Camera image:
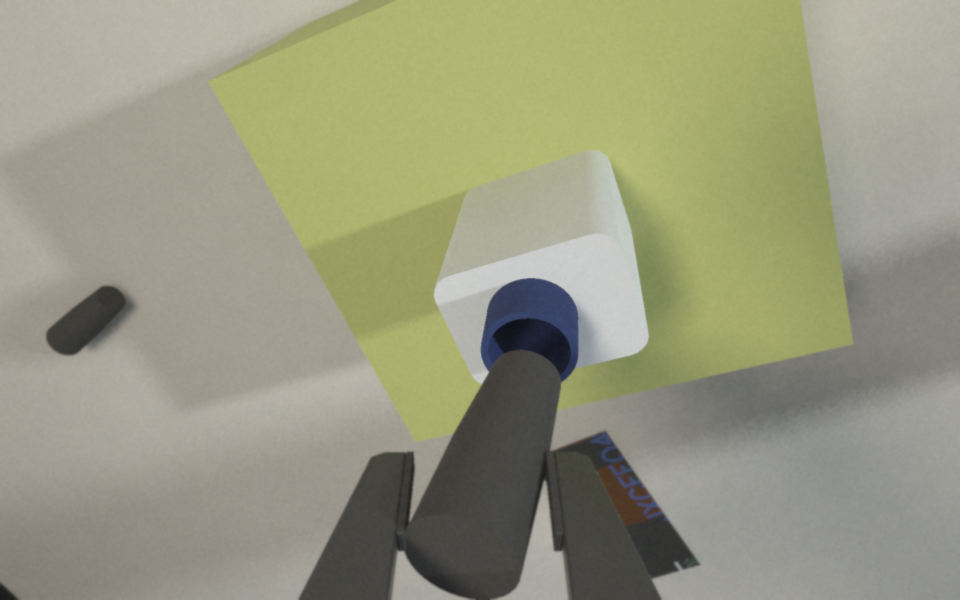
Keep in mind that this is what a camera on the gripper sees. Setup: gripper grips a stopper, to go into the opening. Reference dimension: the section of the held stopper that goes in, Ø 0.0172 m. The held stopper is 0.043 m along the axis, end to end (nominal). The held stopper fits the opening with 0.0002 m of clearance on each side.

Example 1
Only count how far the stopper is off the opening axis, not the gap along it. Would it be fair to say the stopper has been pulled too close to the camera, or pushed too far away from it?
pulled

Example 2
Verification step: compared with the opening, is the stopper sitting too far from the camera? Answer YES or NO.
NO

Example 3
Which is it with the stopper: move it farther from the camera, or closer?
Move it farther from the camera, 1 mm.

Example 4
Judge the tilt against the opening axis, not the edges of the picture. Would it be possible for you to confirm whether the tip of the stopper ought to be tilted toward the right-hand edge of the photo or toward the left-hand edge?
It ought to be tilted toward the left-hand edge.

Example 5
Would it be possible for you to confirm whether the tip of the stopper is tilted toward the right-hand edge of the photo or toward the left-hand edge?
It is tilted toward the right-hand edge.
